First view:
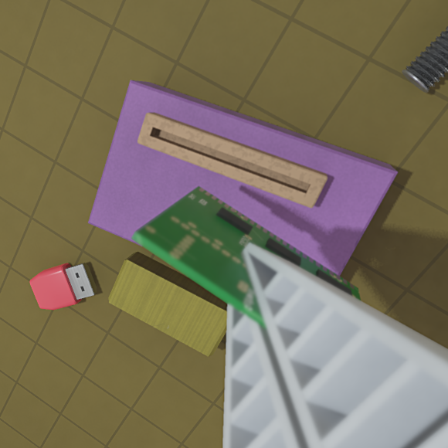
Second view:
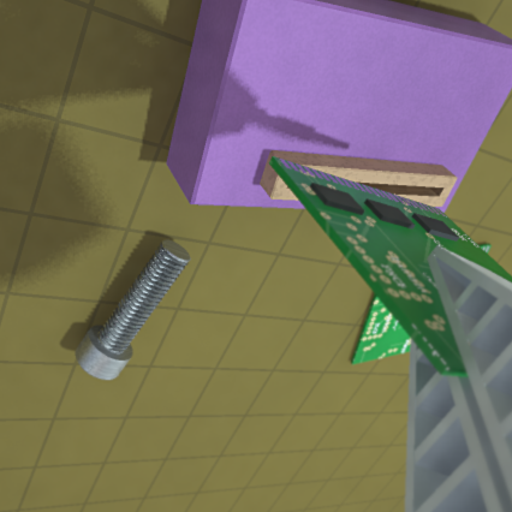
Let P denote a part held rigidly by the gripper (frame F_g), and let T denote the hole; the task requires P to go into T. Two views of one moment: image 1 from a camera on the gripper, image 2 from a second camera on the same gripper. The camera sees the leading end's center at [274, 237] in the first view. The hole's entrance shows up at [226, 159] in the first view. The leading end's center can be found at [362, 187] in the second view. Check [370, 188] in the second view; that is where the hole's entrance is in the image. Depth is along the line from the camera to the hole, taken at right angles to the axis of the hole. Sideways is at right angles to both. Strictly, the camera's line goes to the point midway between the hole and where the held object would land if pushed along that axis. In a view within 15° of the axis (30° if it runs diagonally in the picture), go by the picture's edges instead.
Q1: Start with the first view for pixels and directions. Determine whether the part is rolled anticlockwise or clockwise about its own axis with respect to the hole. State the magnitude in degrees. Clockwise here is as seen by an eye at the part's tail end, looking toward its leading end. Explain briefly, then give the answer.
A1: Across its leading end, its midline runs from [198, 189] to [354, 289]
Matched to the hole, that would run from [191, 204] to [365, 273]
So it's rolled about 11° clockwise
Answer: clockwise, 11°

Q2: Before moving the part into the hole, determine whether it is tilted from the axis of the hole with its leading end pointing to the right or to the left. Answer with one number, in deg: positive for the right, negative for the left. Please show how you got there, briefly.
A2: Leading end at [274, 237]
50 mm back along its center line: [253, 301]
If it were straight, that would be at [253, 301]
The difference has a component of 0.0 px to the left
At about 5.69 px/mm, that's 0.0 / 5.69 = 0.0 mm
Its tail end leans asin(0.0 / 50) = 0° that way
Answer: 0

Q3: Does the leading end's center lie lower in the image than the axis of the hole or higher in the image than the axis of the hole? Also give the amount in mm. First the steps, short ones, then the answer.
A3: Leading end at [274, 237], hole at [226, 159]
Gap along the axis ≈ 21.5 mm
Pushed straight in, it lands at [280, 221]
Its miss has a component of 58.9 px toward the bottom of the picture
Scale that way ≈ 3.31 px/mm
Offset = 58.9 / 3.31 = 17.8 mm
Answer: lower, 17.8 mm

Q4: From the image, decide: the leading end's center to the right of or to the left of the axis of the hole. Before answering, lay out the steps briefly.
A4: Leading end at [274, 237], hole at [226, 159]
Gap along the axis ≈ 21.5 mm
Pushed straight in, it lands at [280, 221]
Its miss has a component of 59.6 px to the right
Scale that way ≈ 3.4 px/mm
Offset = 59.6 / 3.4 = 17.5 mm
Answer: right
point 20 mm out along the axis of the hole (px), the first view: [215, 166]
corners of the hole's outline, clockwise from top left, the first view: [152, 126], [310, 184], [306, 193], [149, 135]
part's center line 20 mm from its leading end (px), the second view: [414, 242]
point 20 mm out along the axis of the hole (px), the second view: [413, 231]
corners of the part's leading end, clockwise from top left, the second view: [274, 156], [436, 207], [432, 213], [270, 163]
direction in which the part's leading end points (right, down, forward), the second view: [-0.38, -0.64, 0.66]
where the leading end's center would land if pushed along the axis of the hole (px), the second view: [316, 140]
